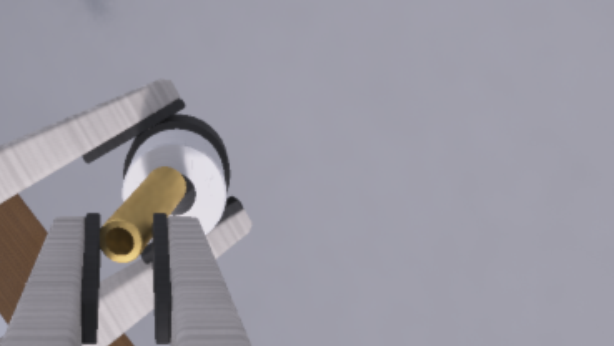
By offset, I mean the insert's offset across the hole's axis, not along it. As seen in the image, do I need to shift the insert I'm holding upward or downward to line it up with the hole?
downward

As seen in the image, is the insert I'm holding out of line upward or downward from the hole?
upward

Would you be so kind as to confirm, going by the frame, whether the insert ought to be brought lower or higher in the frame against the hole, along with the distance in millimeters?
Lower, 2.0 mm

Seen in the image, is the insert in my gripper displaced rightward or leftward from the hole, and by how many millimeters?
Leftward, 1.5 mm

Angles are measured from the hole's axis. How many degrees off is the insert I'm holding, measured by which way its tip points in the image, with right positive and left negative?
14°

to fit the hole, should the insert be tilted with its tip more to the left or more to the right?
left

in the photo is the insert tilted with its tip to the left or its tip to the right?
right

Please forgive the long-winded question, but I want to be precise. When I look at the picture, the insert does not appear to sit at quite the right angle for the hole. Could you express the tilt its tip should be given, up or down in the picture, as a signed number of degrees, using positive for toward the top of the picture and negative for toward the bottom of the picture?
-9°

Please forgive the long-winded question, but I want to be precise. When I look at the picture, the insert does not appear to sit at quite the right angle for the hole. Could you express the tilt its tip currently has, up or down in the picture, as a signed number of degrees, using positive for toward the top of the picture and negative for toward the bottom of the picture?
+9°
